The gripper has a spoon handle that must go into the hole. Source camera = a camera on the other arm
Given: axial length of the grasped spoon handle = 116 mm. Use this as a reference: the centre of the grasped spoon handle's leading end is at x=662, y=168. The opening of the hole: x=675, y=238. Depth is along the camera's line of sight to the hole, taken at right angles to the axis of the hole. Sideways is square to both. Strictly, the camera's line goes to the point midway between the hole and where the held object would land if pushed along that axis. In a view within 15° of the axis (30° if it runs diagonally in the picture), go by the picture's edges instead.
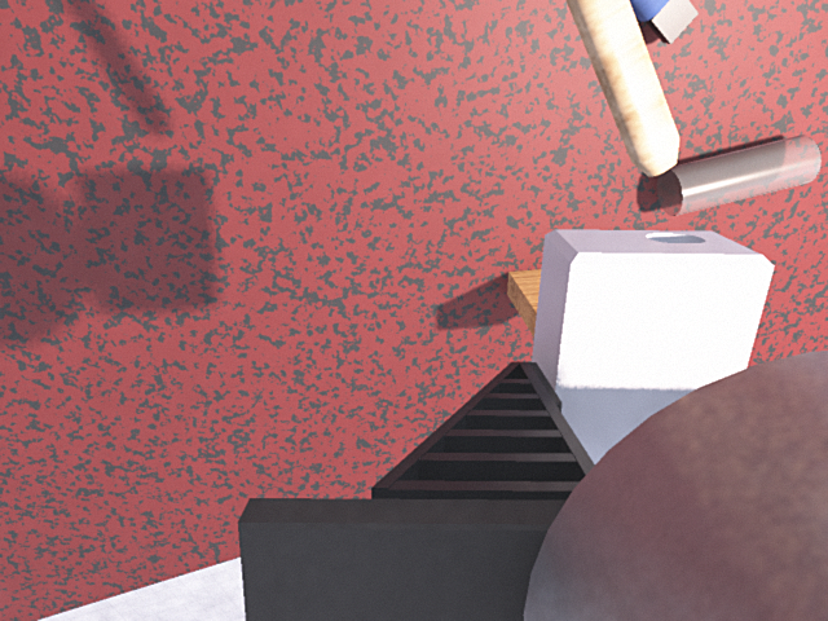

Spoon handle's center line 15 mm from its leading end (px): x=634, y=96
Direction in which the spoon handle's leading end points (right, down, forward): [0.49, 0.80, 0.33]
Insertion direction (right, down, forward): [-0.01, 0.93, 0.38]
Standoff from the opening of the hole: 0.0126 m
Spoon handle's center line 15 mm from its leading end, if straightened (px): x=677, y=85
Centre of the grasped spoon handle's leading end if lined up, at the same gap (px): x=688, y=172
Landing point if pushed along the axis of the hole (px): x=650, y=232
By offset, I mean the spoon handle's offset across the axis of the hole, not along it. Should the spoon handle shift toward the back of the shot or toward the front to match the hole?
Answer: Toward the front
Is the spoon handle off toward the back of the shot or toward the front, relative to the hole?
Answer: Toward the back
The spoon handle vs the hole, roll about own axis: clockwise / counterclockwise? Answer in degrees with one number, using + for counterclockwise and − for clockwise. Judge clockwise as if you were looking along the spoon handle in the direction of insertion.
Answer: 16
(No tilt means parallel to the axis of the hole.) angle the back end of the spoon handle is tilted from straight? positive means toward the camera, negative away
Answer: +14°
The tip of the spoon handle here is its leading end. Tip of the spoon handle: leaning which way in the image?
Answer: Right
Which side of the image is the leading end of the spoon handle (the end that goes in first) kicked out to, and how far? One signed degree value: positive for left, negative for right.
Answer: -27°
